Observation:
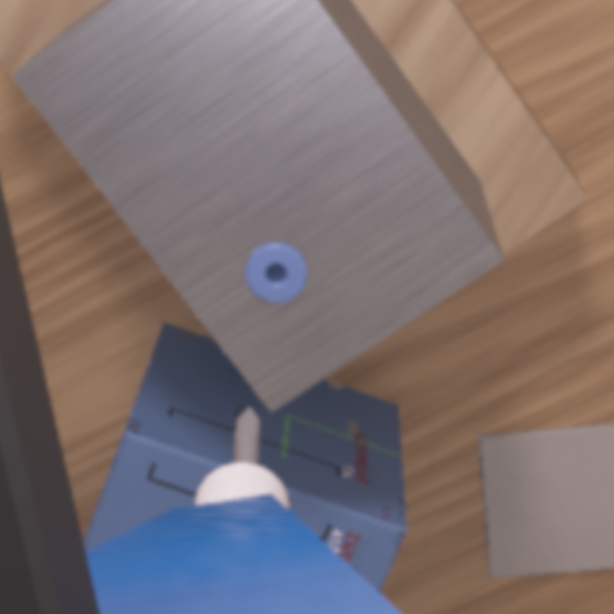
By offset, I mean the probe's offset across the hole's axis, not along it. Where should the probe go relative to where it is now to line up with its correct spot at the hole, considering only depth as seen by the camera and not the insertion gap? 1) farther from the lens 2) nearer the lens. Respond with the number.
2
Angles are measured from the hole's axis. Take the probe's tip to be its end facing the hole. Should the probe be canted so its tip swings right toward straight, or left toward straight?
Right
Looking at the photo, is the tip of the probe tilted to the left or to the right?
To the left.
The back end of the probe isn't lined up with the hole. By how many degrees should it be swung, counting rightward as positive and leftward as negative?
-2°
